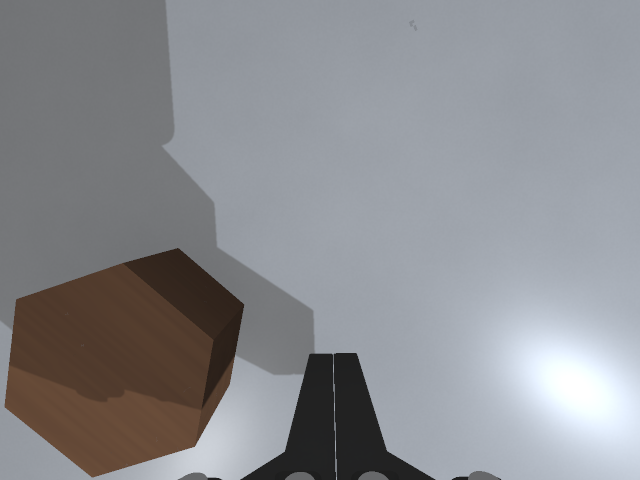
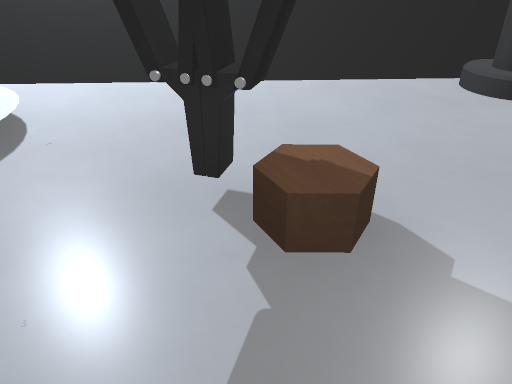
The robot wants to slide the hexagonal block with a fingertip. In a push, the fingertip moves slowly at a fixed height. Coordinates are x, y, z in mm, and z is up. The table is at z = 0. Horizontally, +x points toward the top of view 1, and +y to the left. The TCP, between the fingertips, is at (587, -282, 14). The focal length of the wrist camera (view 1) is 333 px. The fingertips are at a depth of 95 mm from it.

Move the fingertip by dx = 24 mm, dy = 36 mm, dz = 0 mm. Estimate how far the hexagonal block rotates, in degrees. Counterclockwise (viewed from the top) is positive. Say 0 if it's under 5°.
22

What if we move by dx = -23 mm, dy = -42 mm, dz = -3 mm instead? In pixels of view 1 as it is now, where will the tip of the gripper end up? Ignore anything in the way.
(475, 457)

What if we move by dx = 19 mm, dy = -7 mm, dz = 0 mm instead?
(359, 325)

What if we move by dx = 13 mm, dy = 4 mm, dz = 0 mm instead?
(320, 344)

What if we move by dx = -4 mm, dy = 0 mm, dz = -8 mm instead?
(333, 386)
